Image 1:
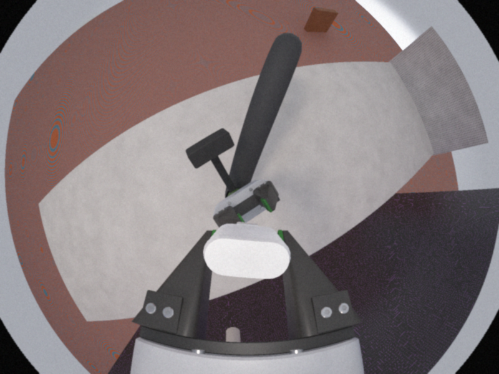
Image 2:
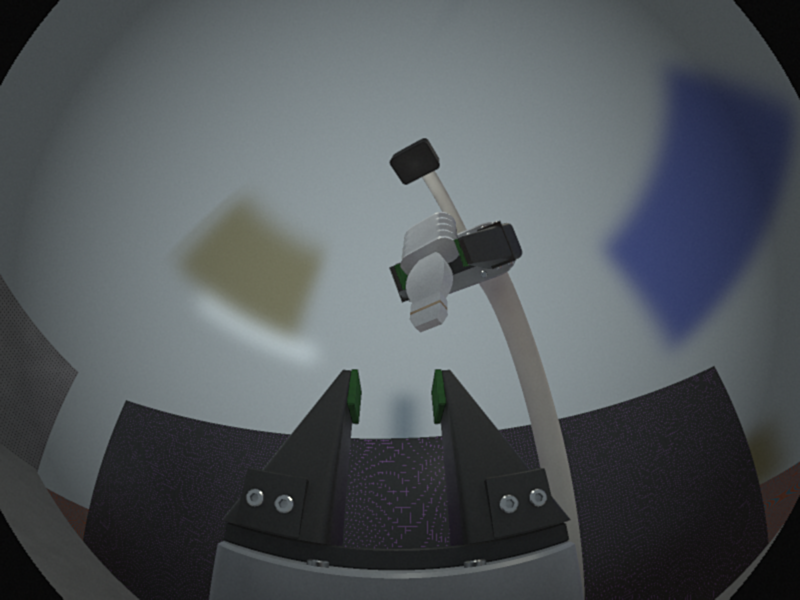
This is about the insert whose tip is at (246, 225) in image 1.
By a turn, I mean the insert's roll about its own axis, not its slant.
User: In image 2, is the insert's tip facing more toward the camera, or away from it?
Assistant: Toward
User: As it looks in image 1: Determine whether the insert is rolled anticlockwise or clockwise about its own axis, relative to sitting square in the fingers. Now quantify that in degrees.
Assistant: 5 deg clockwise
